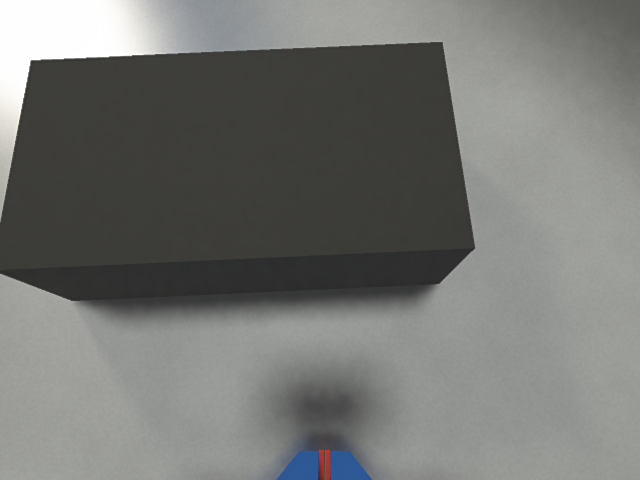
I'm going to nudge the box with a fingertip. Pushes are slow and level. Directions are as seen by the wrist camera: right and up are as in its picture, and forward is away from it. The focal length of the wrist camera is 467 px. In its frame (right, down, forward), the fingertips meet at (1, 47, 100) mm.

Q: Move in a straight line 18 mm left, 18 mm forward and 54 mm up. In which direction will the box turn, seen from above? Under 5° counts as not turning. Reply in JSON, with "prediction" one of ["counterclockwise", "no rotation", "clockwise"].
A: {"prediction": "no rotation"}

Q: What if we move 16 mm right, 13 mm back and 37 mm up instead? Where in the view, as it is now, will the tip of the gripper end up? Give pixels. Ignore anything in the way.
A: (408, 295)
